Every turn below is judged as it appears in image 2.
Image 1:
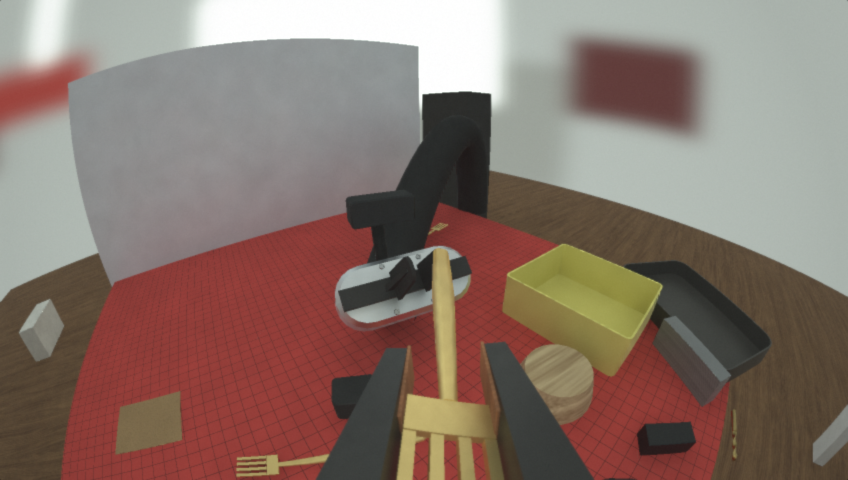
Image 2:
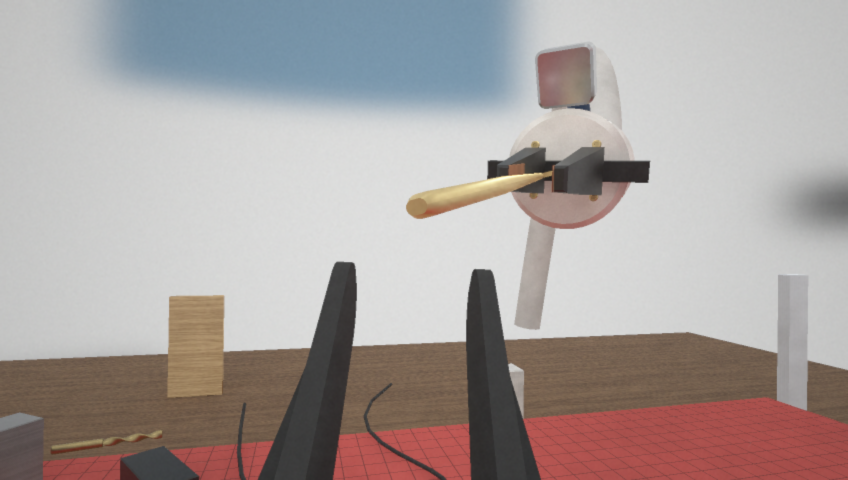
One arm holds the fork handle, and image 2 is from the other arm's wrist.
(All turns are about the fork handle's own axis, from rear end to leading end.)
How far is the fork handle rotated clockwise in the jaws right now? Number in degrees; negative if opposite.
-16
